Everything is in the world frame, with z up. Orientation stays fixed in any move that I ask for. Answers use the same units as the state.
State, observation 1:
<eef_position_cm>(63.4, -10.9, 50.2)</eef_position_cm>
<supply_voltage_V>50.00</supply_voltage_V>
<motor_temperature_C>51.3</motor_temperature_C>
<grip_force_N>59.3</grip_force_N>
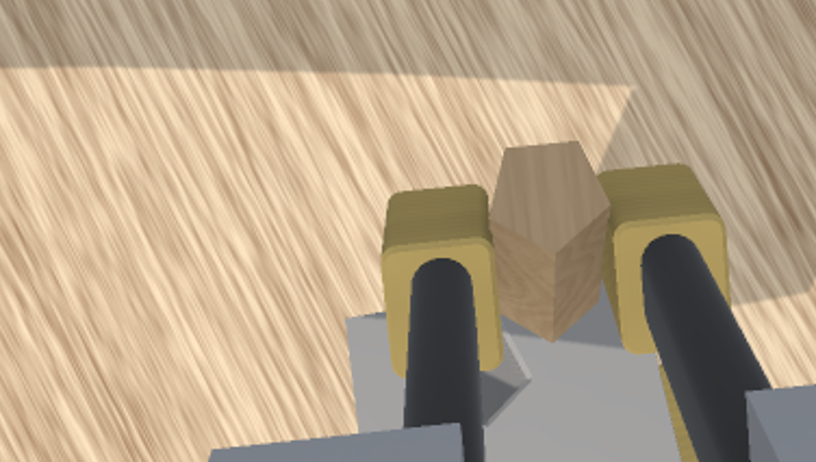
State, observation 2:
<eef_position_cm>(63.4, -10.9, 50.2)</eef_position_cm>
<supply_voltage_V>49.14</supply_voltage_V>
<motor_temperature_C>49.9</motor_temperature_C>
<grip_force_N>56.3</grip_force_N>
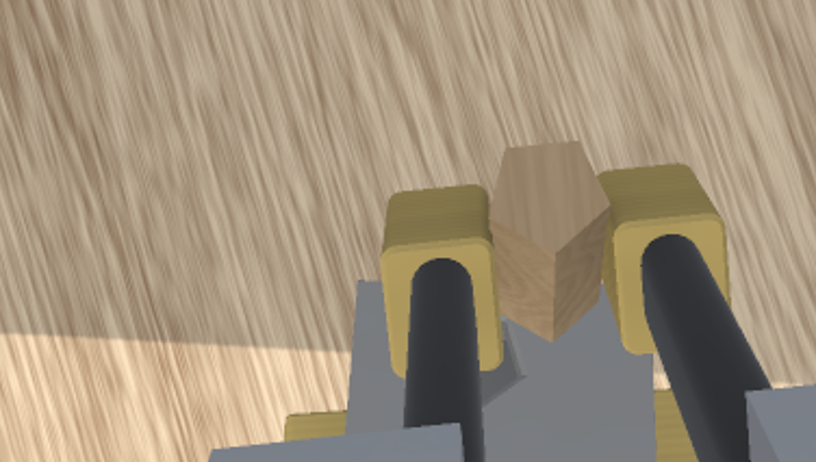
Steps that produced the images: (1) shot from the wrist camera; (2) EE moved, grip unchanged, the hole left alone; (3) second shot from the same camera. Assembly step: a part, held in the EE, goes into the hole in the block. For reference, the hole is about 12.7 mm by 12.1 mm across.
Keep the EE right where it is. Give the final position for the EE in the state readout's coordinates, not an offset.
(63.4, -10.9, 50.2)
